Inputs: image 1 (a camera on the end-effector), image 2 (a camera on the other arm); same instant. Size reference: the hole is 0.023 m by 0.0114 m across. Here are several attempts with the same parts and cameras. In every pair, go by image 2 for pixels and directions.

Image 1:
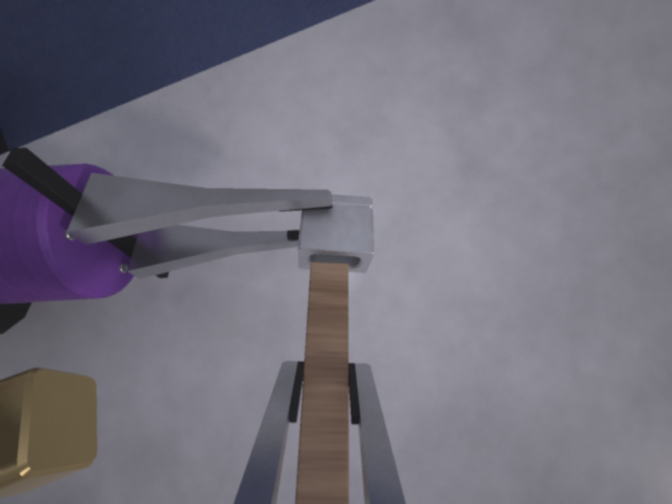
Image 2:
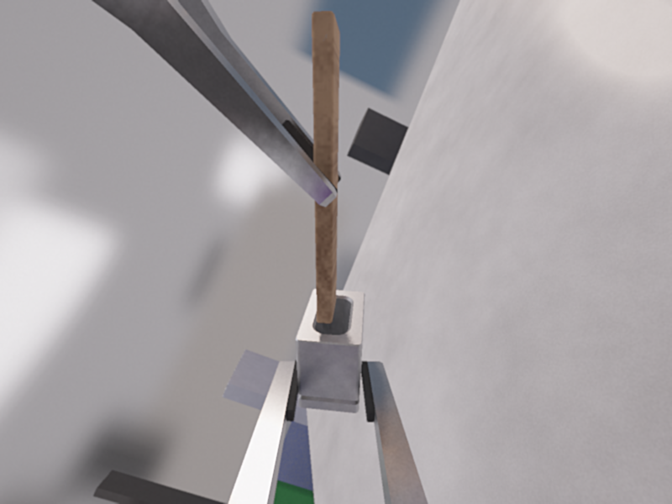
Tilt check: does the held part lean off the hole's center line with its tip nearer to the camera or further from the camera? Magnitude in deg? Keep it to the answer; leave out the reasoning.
0°

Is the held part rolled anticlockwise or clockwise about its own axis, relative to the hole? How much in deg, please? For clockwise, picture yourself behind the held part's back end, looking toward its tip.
anticlockwise, 1°

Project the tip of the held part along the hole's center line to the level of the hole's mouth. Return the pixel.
[327, 316]

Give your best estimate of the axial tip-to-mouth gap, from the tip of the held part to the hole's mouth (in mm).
2.8 mm

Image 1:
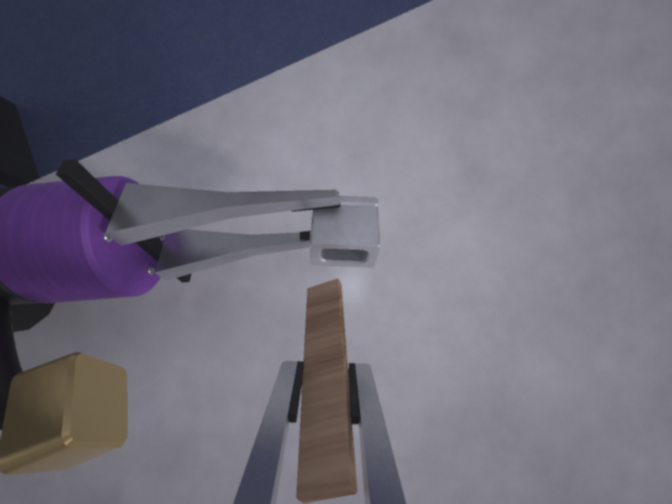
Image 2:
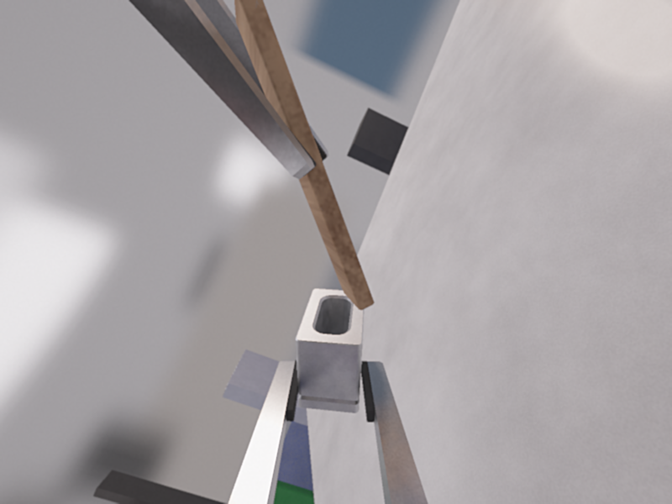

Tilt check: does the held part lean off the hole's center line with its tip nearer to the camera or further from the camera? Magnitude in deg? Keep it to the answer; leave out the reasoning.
nearer, 5°

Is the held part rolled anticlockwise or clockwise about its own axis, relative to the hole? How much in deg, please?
anticlockwise, 24°

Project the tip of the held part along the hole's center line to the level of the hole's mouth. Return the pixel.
[357, 330]

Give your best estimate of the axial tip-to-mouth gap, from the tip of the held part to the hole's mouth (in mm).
12.2 mm

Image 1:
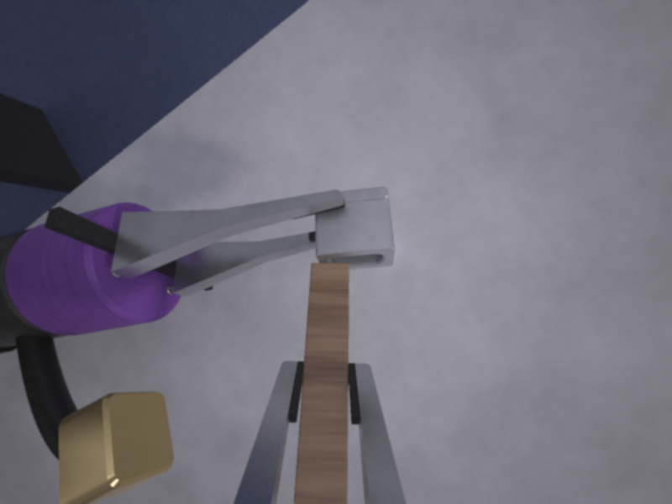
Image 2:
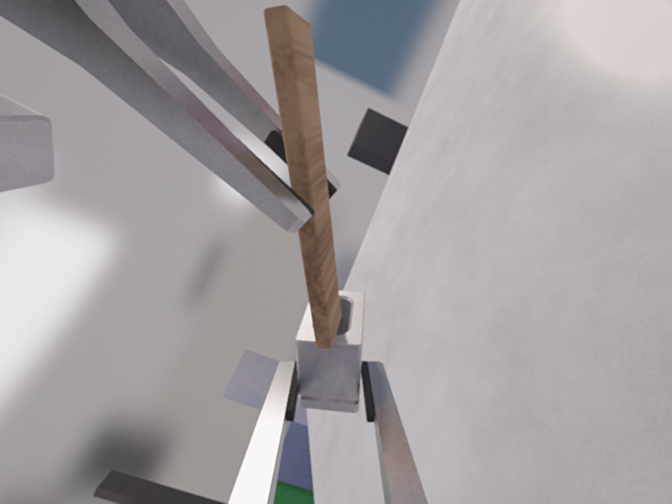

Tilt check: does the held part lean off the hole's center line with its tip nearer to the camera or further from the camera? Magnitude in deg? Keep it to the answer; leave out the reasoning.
further, 2°

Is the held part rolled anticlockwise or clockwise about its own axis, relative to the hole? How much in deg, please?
clockwise, 5°

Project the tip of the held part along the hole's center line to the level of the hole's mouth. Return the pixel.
[329, 333]

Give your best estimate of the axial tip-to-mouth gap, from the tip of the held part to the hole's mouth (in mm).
0.8 mm

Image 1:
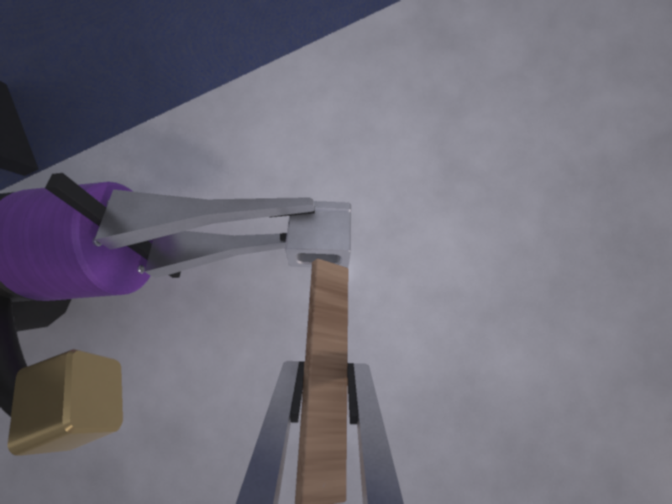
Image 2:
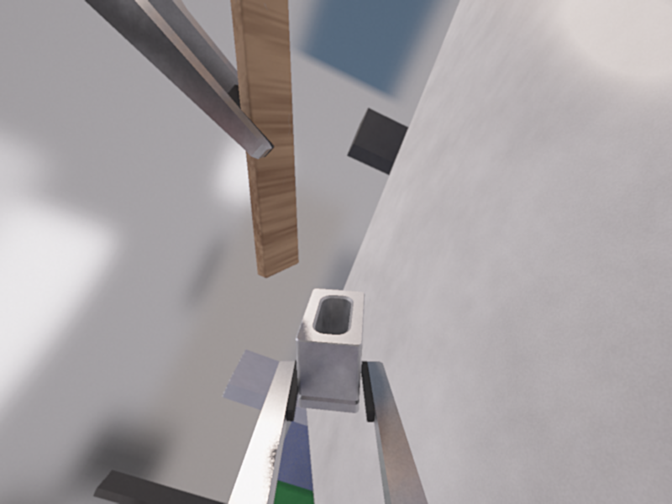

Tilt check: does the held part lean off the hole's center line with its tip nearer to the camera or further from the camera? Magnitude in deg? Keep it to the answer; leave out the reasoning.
0°

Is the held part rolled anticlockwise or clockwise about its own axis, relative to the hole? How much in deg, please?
clockwise, 31°

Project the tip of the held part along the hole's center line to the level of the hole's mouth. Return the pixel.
[281, 299]

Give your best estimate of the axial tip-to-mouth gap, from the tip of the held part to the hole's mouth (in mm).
13.0 mm

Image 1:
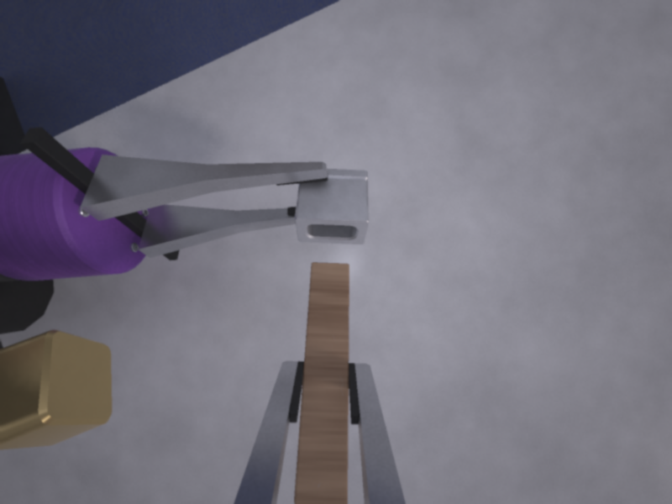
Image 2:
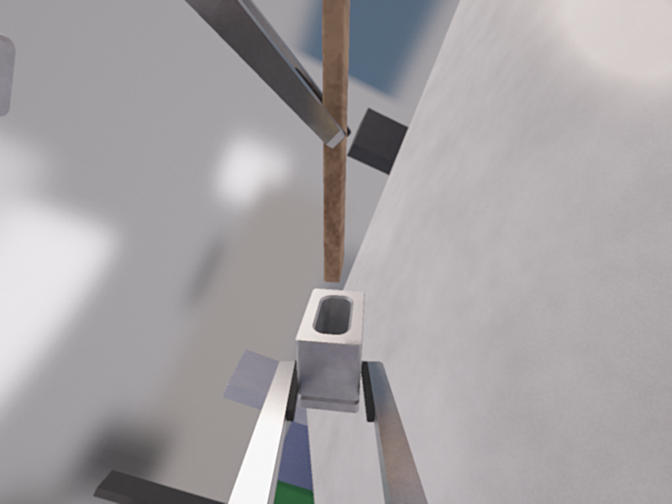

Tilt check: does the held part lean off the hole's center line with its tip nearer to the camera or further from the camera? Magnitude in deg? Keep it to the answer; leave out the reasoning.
0°

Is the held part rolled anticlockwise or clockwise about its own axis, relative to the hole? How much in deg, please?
0°

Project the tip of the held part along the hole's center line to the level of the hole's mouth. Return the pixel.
[334, 312]

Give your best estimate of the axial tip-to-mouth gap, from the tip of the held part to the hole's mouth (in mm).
16.7 mm
